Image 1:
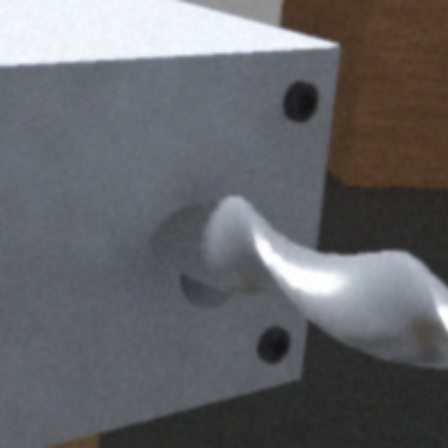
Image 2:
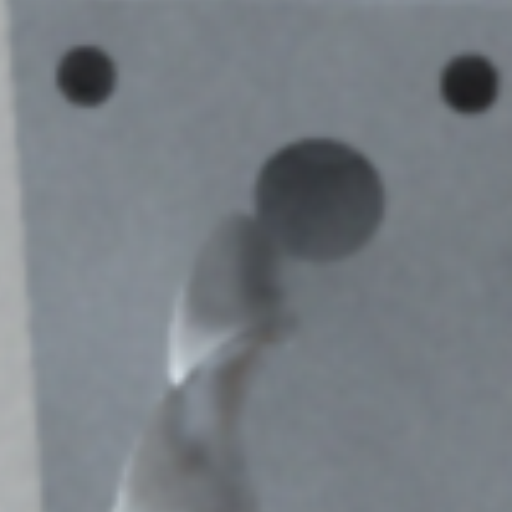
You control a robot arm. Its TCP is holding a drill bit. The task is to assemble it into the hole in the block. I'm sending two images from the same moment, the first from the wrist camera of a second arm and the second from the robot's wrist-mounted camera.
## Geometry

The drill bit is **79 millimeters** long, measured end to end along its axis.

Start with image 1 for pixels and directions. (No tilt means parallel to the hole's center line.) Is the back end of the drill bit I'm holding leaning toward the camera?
Yes.

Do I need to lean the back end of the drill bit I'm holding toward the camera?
No.

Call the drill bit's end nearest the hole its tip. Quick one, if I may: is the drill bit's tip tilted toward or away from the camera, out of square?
Away

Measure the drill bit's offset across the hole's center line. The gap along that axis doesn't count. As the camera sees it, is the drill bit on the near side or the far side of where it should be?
the near side

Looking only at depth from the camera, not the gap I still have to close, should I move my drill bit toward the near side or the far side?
Toward the far side.

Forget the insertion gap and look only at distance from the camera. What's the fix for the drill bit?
Move it away from the camera.

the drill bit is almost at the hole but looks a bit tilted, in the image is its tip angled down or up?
its tip is angled down.

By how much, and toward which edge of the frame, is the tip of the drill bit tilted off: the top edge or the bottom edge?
2° toward the bottom edge

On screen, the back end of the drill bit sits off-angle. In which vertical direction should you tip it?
Down

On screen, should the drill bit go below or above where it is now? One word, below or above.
below
